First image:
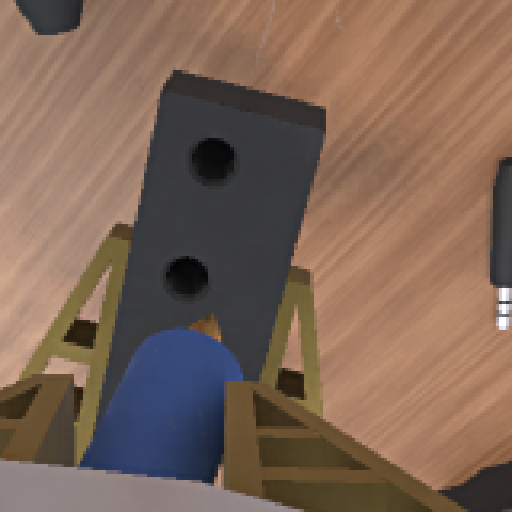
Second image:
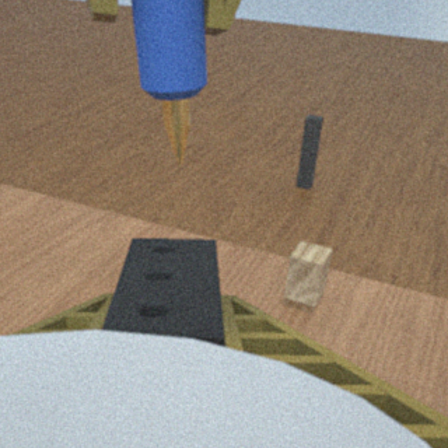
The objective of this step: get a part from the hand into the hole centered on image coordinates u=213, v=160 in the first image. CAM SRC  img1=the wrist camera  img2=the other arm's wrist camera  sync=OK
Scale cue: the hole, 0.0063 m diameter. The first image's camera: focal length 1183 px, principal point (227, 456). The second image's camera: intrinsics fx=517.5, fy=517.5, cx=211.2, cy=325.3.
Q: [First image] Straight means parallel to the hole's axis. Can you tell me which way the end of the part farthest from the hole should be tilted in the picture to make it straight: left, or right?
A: Right
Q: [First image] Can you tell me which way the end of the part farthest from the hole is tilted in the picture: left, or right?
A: Left
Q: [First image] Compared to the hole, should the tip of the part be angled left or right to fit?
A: Left.
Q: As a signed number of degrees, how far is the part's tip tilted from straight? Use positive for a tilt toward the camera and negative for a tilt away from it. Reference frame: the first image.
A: +7.9°
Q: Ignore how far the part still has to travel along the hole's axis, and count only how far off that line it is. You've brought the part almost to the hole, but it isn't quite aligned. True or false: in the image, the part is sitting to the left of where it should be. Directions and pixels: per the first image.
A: False
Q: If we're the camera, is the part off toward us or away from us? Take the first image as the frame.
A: away from us
